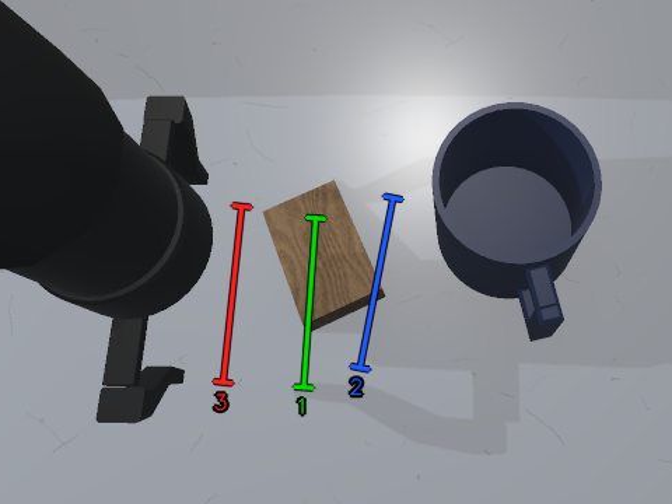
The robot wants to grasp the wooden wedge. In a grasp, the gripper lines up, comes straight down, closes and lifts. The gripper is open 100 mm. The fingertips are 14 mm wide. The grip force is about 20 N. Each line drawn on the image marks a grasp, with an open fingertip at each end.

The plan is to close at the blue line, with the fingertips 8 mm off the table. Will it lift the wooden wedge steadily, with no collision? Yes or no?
No
